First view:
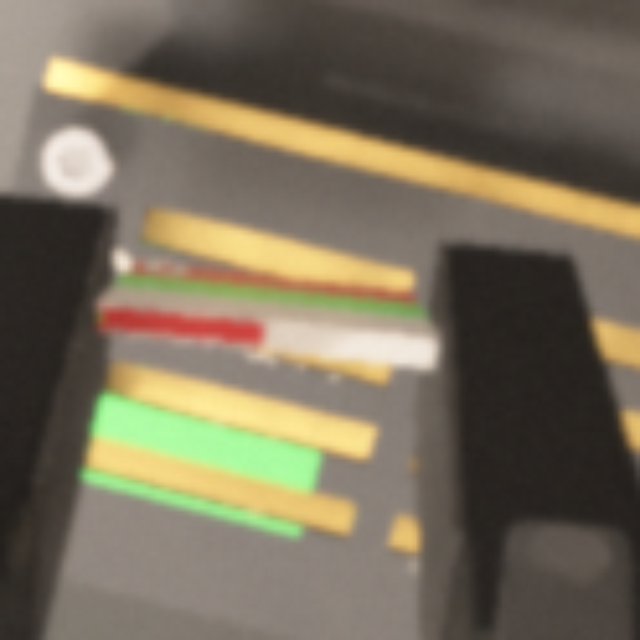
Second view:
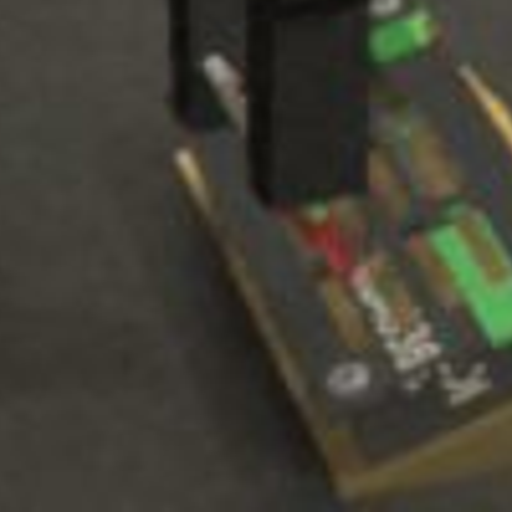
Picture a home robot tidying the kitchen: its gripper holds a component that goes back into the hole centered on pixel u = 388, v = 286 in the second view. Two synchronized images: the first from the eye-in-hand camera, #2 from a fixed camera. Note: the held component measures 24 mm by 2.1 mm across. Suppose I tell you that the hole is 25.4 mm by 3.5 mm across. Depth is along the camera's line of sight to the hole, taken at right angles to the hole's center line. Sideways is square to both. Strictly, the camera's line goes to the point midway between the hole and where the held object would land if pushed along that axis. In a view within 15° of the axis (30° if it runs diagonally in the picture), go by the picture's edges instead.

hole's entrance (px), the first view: (257, 335)
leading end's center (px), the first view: (271, 287)
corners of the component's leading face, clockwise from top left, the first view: (135, 260), (410, 289), (408, 314), (132, 284)
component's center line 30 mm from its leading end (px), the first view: (267, 331)
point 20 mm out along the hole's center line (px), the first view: (235, 386)
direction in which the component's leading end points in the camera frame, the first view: [0.01, -0.03, 1.00]
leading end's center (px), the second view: (324, 251)
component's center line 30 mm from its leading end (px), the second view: (240, 94)
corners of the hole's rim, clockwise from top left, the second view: (356, 252), (377, 243), (421, 321), (400, 332)
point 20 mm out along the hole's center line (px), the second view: (347, 180)
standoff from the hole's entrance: 10.2 mm
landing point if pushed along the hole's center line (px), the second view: (345, 304)
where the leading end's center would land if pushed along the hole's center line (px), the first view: (281, 266)
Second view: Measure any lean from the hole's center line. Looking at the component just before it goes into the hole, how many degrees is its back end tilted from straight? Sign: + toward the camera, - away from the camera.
-2°
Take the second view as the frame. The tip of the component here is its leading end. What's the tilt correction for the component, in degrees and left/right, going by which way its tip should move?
6° left
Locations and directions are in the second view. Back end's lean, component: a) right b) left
b
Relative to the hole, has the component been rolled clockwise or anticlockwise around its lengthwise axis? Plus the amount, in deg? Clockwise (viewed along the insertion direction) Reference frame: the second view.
anticlockwise, 8°
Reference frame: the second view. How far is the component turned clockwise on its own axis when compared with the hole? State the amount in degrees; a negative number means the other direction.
-8
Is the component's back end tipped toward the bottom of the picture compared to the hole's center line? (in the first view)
no
